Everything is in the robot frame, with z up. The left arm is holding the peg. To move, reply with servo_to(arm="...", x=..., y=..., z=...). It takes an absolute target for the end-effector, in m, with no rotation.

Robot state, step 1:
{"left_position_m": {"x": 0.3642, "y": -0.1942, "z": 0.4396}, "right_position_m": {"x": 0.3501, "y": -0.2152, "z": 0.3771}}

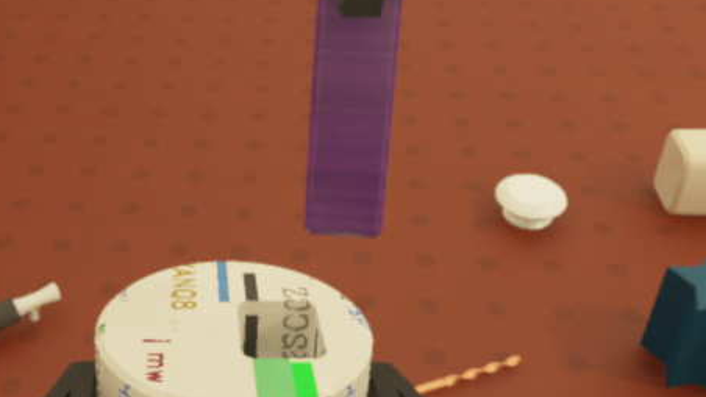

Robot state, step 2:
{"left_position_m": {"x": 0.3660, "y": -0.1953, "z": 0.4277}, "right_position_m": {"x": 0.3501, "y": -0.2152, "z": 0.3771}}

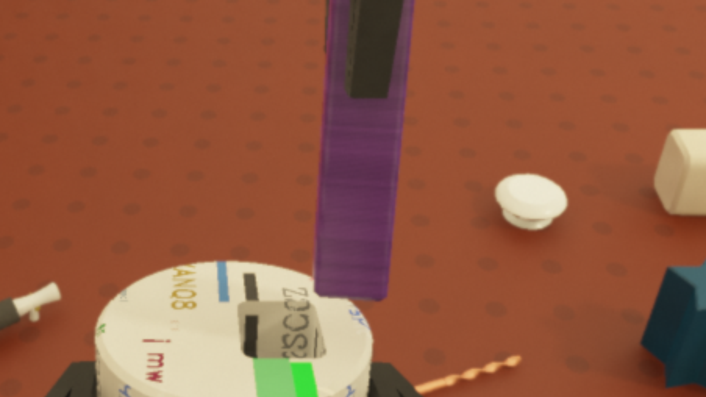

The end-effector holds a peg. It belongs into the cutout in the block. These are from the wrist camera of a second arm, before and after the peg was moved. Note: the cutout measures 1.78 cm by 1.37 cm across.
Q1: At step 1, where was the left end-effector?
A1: {"x": 0.3642, "y": -0.1942, "z": 0.4396}
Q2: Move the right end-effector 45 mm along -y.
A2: servo_to(arm="right", x=0.3501, y=-0.2602, z=0.3771)
